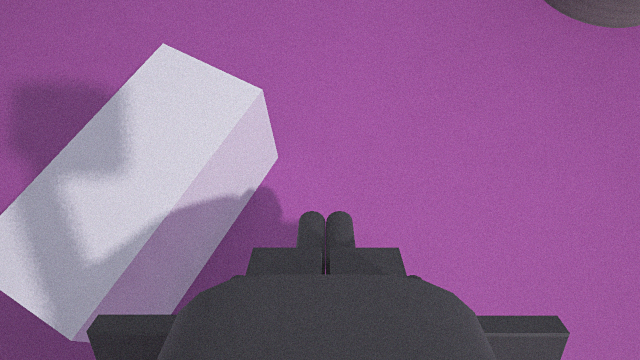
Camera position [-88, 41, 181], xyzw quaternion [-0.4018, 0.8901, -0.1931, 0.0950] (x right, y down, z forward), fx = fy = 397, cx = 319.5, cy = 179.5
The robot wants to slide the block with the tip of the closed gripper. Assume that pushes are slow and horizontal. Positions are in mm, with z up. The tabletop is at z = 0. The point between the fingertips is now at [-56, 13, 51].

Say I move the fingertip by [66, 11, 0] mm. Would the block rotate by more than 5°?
Yes.
